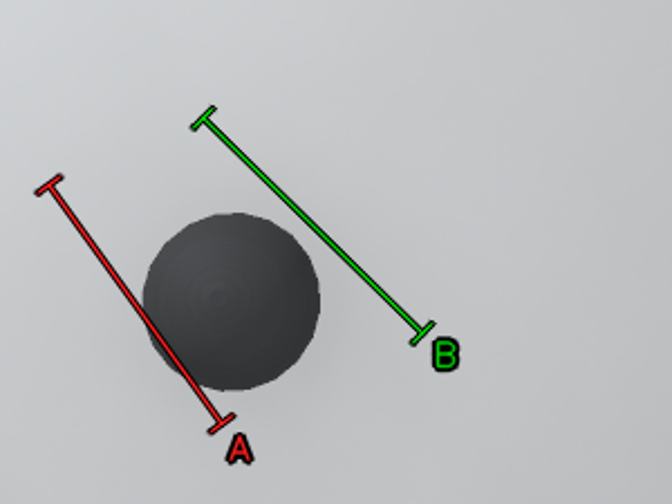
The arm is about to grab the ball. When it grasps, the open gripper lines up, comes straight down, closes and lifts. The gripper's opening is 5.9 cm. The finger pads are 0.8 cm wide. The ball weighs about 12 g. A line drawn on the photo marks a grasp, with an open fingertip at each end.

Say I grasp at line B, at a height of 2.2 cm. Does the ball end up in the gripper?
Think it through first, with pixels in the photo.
Open fingertips: [203, 118] and [422, 333]
Way in: clear.
Between the pads: nothing. They close 0.1 cm to the side of it.
Answer: No
